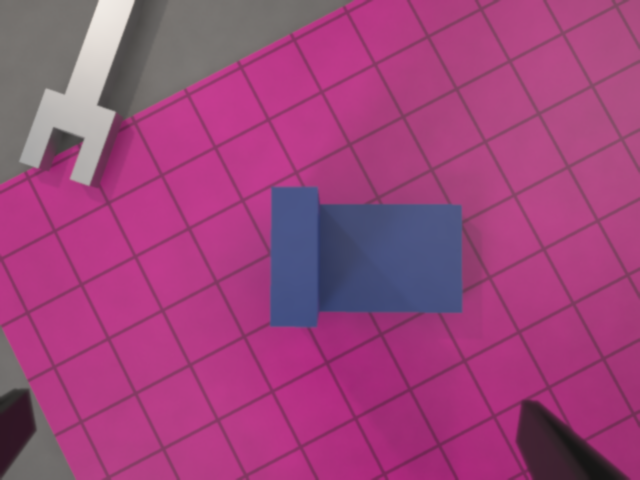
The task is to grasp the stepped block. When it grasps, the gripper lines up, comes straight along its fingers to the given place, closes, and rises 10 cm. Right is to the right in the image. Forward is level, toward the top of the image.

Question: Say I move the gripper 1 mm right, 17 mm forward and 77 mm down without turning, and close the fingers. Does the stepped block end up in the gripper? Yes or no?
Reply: Yes
